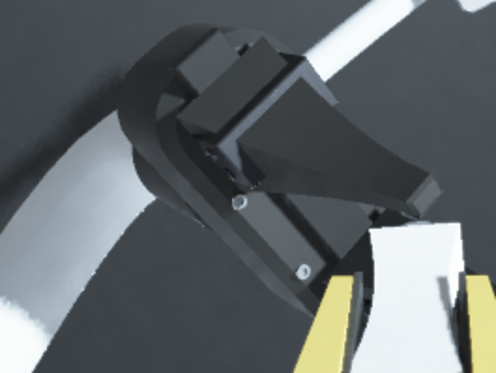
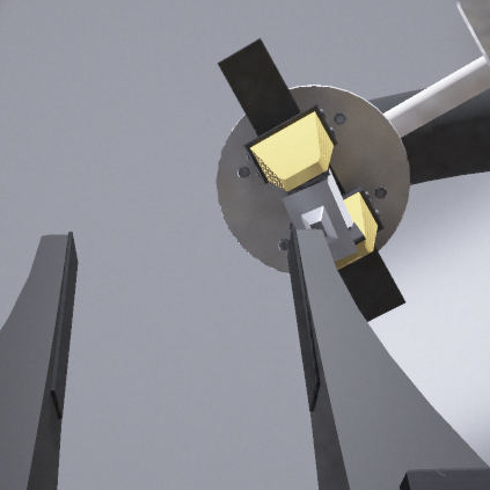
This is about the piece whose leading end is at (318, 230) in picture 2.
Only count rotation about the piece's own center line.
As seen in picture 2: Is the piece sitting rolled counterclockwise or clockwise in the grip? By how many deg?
Clockwise, 5°
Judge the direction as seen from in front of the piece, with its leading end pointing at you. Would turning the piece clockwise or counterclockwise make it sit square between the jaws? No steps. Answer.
Counterclockwise
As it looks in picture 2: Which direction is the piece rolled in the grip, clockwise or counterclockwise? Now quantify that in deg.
Clockwise, 5°
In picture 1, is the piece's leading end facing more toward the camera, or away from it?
Away
